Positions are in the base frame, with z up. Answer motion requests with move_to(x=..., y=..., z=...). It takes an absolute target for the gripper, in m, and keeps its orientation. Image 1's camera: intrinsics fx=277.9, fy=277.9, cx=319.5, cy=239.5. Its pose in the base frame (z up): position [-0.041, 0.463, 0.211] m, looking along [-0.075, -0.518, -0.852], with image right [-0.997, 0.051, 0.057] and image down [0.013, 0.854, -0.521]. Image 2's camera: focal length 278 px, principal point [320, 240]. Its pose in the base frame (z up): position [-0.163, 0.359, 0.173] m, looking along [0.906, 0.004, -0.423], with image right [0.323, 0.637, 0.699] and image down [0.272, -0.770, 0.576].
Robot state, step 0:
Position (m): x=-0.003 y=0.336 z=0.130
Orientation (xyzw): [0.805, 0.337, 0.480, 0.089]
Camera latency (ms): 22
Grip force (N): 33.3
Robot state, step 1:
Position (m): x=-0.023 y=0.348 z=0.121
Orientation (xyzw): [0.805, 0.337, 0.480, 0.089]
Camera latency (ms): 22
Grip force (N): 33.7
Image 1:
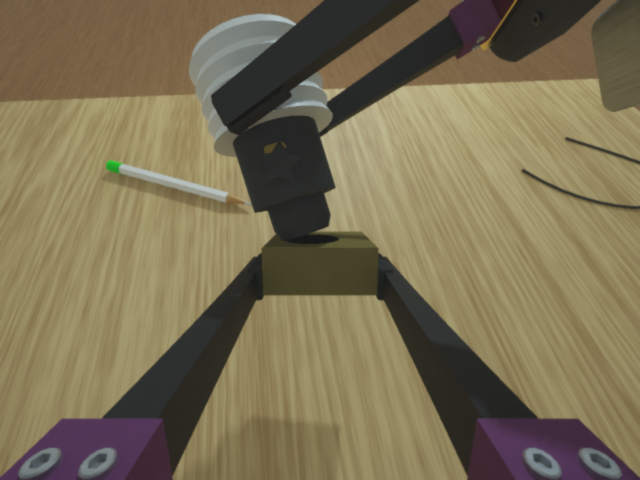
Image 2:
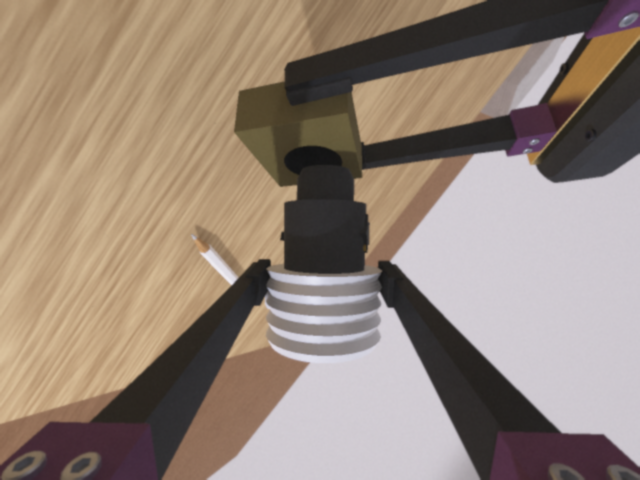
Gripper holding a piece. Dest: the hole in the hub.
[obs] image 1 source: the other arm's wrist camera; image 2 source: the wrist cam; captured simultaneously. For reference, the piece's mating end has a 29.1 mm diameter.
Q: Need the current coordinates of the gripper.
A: x=-0.023 y=0.348 z=0.121
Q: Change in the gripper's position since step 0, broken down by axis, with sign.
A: x=-0.020 y=0.012 z=-0.009
